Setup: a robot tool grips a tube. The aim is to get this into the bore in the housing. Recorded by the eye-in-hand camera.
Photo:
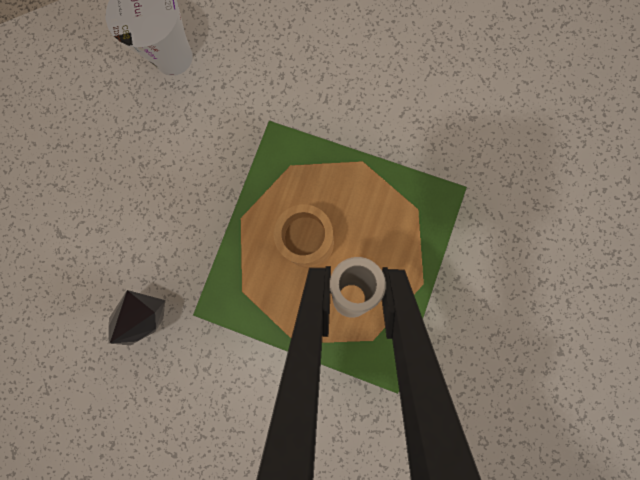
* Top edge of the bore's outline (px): (303, 212)
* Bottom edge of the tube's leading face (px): (351, 317)

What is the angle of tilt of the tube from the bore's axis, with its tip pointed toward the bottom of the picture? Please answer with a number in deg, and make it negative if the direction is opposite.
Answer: 4.9

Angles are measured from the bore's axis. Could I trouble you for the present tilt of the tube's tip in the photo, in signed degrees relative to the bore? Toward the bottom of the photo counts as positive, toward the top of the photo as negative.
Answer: +4.9°
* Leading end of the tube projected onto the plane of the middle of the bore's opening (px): (350, 297)
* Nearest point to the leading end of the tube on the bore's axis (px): (300, 228)

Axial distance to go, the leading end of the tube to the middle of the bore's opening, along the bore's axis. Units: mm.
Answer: Unclear when looking along the axis: about 1 to 25 mm. A look from the side would settle it.
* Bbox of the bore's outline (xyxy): [281, 212, 325, 255]
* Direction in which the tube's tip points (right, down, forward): [0.04, 0.21, 0.98]

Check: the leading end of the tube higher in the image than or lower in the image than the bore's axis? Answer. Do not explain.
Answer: Lower

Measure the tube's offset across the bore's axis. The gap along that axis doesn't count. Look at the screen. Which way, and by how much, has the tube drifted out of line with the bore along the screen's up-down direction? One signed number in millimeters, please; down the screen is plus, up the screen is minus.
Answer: +33.8 mm
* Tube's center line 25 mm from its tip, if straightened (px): (353, 299)

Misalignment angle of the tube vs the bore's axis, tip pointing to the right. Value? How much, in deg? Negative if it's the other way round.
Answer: 0.0
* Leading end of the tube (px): (351, 298)
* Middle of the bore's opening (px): (303, 233)
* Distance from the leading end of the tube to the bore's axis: 42.0 mm
